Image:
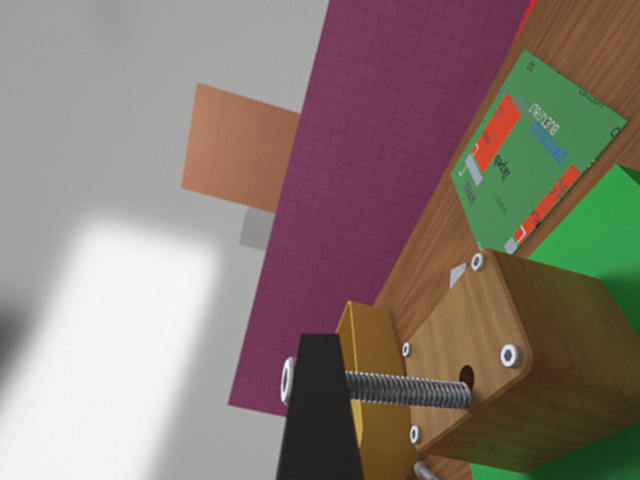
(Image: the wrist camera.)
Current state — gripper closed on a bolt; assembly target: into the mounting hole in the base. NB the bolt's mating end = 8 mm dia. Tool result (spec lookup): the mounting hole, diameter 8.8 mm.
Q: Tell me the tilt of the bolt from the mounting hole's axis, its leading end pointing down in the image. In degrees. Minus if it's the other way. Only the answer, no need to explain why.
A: -6.3
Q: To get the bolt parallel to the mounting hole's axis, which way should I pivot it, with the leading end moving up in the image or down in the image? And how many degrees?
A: Down, 6.3 deg
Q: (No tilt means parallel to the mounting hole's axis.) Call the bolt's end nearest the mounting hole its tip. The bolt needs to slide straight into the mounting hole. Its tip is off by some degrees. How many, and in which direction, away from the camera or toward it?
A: 4.2 degrees, away from the camera.
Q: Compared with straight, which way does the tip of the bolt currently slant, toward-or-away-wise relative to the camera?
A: Away from the camera
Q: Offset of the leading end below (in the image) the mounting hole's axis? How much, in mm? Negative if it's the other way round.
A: 5.1
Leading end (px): (464, 396)
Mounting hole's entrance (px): (466, 379)
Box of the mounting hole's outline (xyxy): [458, 364, 474, 394]
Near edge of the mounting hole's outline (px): (474, 380)
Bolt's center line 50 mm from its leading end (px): (307, 382)
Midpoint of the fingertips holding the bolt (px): (320, 370)
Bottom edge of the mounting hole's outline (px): (465, 393)
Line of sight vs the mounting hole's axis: 58.8 deg
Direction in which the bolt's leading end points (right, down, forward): [0.96, 0.17, 0.21]
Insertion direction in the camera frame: [0.96, 0.25, 0.10]
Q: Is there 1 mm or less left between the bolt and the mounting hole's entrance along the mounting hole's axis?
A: Yes
